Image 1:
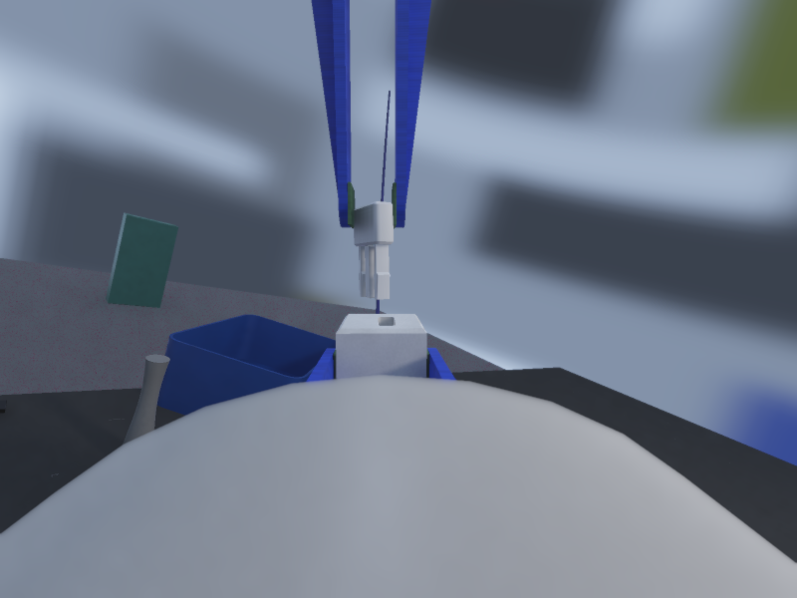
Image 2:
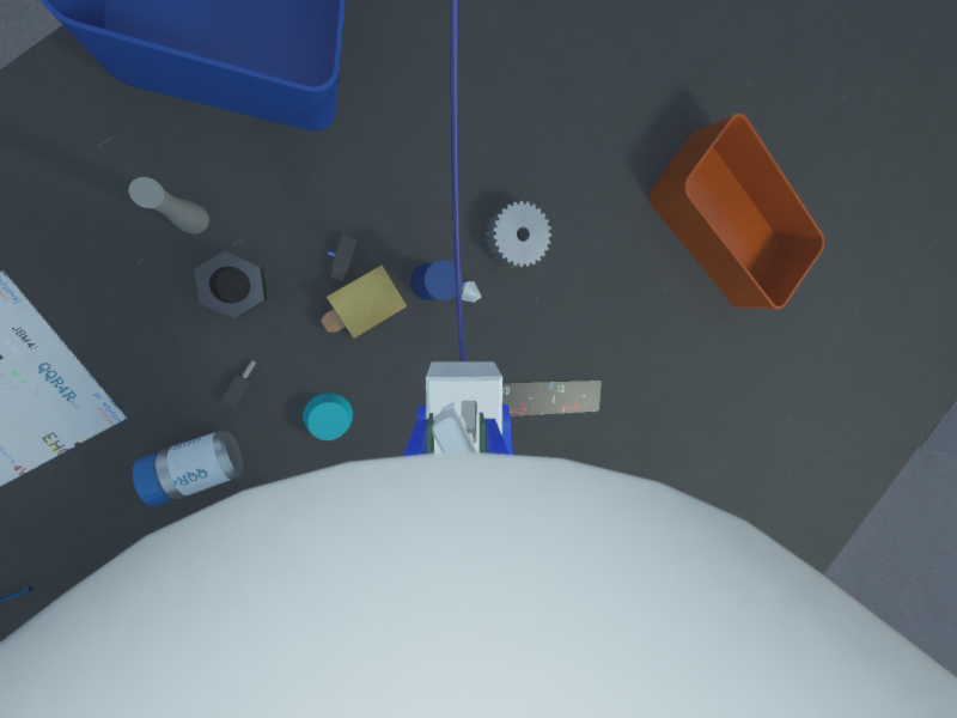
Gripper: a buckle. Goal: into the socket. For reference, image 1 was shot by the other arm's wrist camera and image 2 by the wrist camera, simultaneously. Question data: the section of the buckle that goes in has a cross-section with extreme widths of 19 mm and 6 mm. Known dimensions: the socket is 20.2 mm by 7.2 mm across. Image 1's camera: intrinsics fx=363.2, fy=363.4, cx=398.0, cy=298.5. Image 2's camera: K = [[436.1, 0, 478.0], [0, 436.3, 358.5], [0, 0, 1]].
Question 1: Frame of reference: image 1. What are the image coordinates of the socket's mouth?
(386, 321)
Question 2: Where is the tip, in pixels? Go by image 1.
(374, 297)
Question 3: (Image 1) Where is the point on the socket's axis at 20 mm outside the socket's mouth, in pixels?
(386, 273)
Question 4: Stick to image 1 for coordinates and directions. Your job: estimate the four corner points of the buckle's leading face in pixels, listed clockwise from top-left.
(359, 296), (371, 296), (389, 298), (376, 299)
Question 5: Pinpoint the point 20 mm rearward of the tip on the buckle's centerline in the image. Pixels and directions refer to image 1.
(373, 250)
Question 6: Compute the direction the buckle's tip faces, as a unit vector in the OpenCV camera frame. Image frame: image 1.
[0.01, 1.00, 0.09]
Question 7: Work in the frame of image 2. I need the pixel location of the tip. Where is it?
(457, 422)
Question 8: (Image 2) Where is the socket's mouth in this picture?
(469, 421)
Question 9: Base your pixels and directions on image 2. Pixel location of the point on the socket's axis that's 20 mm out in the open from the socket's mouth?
(470, 435)
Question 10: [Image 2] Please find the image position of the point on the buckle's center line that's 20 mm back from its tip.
(456, 435)
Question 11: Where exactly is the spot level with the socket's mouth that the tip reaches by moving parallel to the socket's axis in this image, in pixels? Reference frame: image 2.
(457, 416)
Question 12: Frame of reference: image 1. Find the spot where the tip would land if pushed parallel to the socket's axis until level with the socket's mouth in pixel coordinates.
(374, 319)
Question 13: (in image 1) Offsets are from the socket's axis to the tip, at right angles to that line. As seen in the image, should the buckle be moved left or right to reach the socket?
Right
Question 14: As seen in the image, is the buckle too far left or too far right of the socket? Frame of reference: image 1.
Too far left
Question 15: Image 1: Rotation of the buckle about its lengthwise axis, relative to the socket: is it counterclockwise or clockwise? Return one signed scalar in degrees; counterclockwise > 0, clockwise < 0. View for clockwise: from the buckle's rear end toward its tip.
27
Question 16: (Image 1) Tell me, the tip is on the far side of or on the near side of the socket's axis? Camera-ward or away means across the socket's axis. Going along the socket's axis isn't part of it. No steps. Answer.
far side
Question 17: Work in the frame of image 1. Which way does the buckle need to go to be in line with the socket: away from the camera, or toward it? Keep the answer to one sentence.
It needs to go toward the camera.
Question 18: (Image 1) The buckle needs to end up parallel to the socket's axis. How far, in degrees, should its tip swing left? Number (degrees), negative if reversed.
1
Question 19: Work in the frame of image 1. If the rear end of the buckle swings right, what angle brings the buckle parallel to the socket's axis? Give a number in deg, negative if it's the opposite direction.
1
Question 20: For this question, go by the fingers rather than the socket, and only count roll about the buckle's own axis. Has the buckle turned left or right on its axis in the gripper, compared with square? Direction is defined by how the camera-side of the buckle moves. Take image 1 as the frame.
right
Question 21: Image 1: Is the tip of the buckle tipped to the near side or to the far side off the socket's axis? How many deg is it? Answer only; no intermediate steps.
2° to the near side
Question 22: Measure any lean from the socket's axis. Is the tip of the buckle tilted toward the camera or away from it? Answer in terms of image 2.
away
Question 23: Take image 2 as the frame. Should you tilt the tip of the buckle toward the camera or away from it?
toward
